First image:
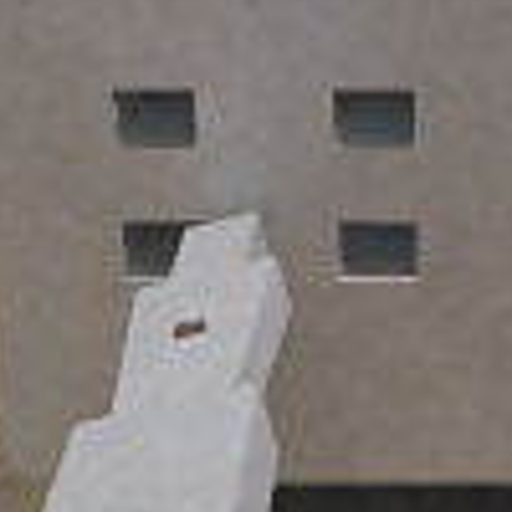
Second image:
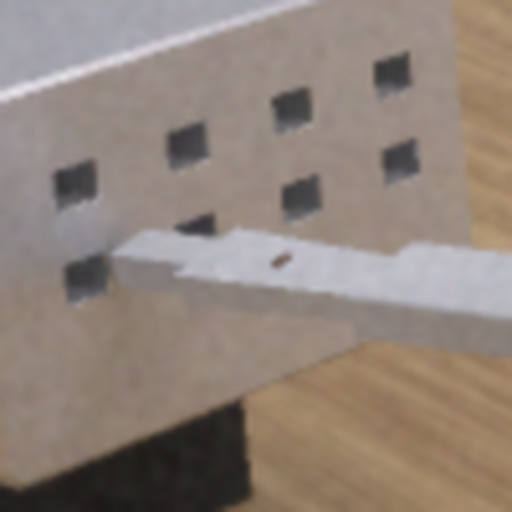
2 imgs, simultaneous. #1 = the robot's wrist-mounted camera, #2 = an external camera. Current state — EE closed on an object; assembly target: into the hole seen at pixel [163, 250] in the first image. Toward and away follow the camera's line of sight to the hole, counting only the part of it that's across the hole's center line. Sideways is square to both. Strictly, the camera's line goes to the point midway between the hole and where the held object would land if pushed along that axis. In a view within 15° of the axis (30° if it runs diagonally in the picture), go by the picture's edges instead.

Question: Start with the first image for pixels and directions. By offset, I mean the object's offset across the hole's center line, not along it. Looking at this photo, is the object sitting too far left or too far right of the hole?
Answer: It's sitting too far right.
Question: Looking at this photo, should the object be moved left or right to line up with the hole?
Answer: It should be moved left.
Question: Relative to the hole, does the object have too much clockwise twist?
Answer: No.
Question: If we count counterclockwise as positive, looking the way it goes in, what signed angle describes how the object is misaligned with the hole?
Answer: 14°
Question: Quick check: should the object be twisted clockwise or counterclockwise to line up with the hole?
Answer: clockwise
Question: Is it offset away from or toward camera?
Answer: Toward
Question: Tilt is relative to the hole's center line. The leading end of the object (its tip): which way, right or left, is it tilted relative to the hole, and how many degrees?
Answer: Left, 2°
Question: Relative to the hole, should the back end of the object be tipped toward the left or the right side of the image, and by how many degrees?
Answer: Toward the left side, 2 degrees
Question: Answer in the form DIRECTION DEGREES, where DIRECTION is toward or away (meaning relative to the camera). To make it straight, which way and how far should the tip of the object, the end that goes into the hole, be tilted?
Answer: toward 2
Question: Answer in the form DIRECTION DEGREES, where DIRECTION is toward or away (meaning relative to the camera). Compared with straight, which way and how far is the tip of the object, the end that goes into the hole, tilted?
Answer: away 2
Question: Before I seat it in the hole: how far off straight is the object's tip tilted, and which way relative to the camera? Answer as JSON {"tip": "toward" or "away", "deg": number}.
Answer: {"tip": "away", "deg": 2}
